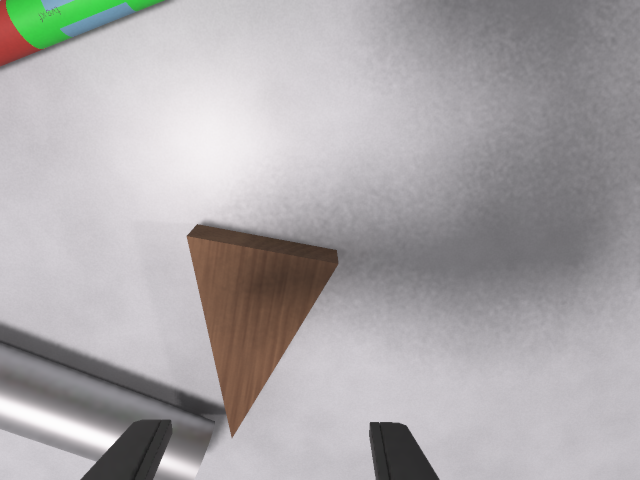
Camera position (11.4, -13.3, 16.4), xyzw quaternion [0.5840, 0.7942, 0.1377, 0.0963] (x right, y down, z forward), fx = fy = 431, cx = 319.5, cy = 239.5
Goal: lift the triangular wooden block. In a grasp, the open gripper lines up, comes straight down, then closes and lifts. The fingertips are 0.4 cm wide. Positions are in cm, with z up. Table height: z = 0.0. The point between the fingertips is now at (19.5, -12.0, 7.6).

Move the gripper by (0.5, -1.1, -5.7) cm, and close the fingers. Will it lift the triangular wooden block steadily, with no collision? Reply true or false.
false

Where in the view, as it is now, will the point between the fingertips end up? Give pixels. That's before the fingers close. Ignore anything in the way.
(255, 319)

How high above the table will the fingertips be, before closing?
1.9 cm

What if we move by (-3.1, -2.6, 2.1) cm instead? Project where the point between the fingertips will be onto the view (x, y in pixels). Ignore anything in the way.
(164, 345)

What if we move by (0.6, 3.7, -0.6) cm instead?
(396, 459)
